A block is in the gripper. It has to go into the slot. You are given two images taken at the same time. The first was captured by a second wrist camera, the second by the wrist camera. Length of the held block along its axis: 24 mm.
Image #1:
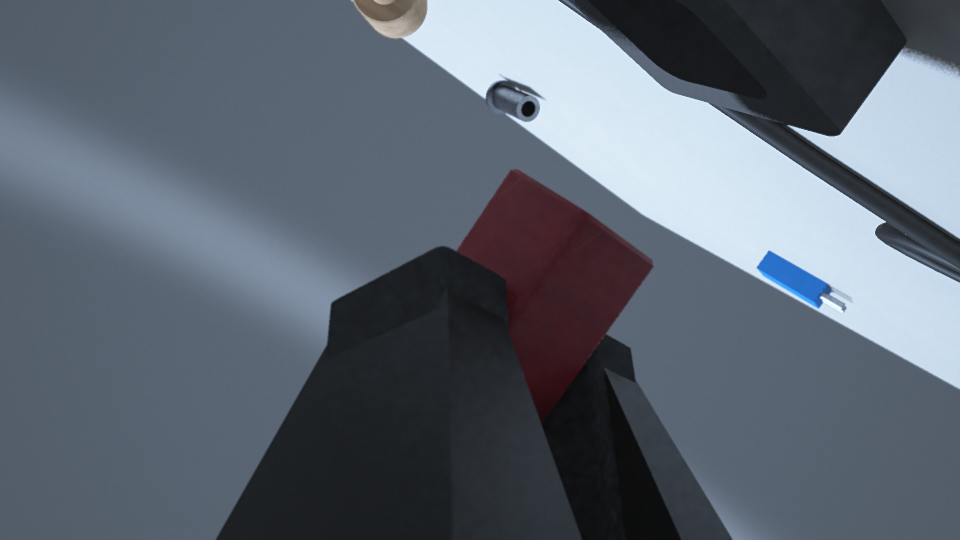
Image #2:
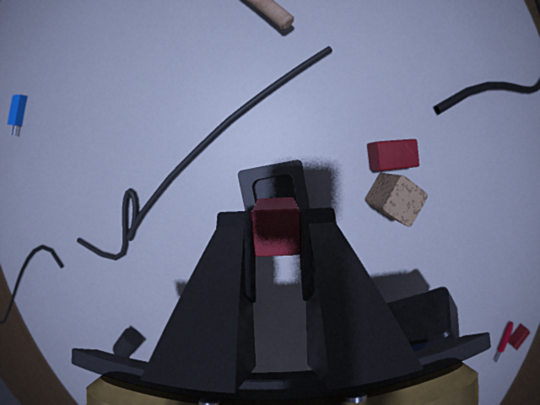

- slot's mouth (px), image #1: (671, 42)
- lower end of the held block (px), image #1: (584, 214)
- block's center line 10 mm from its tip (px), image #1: (535, 285)
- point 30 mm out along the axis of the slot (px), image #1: (528, 255)
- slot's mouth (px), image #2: (274, 197)
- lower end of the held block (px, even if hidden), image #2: (276, 216)
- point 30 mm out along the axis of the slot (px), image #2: (273, 208)
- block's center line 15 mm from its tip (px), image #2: (276, 225)
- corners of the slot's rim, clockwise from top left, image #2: (250, 180), (291, 172), (299, 213), (258, 220)
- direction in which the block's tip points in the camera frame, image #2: [0.01, -0.16, 0.99]
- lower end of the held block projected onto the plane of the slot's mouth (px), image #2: (276, 206)
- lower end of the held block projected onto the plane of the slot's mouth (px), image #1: (697, 46)
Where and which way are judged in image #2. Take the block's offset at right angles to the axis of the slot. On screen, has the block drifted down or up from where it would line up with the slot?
Down
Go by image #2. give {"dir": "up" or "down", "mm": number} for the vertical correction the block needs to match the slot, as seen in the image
{"dir": "up", "mm": 5}
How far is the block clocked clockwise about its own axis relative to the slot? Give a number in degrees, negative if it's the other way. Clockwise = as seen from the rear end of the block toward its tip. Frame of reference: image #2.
8
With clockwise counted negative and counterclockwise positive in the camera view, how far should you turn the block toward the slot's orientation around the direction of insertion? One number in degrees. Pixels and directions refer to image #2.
+8°
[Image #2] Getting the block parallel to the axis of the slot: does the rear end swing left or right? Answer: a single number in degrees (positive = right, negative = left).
-1
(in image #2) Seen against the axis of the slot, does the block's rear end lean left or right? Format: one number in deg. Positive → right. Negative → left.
1
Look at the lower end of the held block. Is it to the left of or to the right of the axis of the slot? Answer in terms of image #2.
right
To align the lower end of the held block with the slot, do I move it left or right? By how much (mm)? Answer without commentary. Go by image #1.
left, 3 mm
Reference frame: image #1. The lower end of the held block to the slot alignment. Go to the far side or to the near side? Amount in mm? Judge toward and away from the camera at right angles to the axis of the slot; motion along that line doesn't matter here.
far side, 4 mm
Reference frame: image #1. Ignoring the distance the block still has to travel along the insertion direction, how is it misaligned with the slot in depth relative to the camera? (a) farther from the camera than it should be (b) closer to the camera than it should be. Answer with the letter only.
b
